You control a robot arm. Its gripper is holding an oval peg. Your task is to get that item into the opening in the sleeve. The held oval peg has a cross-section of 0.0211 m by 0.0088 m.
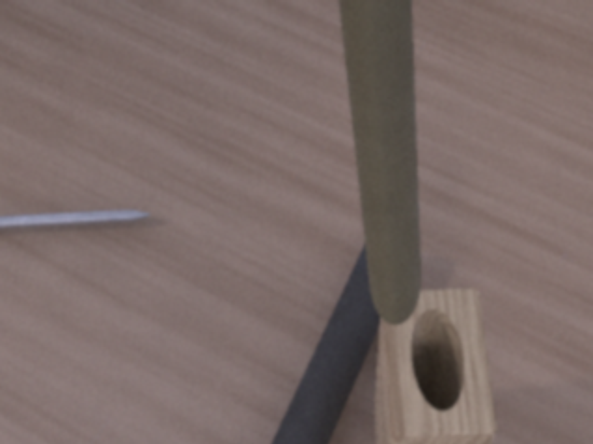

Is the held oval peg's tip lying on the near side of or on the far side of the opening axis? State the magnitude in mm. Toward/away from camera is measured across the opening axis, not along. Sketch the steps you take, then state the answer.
Bottom at (395, 278), opening at (437, 358)
Gap along the axis ≈ 14.7 mm
Pushed straight in, it lands at (391, 327)
Its miss has a component of 25.3 px to the far side
Scale that way ≈ 4.61 px/mm
Offset = 25.3 / 4.61 = 5.5 mm
So: far side, 5.5 mm
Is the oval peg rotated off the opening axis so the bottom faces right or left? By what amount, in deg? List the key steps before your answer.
Bottom at (395, 278)
30 mm back along its center line: (385, 136)
If it were straight, that would be at (407, 147)
The difference has a component of 23.6 px left
At about 7.11 px/mm, that's 23.6 / 7.11 = 3.3 mm
Its back end leans asin(3.3 / 30) = 6° that way, so its bottom points right
So: right, 6°
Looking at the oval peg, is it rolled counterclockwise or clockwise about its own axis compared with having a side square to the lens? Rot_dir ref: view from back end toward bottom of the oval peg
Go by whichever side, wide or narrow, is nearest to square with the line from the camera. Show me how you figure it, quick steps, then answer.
Across its bottom, its midline runs from (373, 279) to (417, 277)
Square to the camera, that would run from (373, 280) to (417, 276)
So it's rolled about 2° clockwise
So: clockwise
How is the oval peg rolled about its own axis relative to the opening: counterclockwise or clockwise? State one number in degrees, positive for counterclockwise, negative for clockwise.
-3
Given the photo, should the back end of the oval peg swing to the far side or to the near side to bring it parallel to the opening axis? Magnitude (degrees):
near side, 4°
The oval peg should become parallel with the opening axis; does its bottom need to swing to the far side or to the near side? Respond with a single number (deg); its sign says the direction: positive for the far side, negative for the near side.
4
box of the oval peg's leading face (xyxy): [373, 236, 417, 323]
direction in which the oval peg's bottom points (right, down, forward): [0.08, 0.51, 0.86]
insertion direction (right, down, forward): [-0.02, 0.44, 0.90]
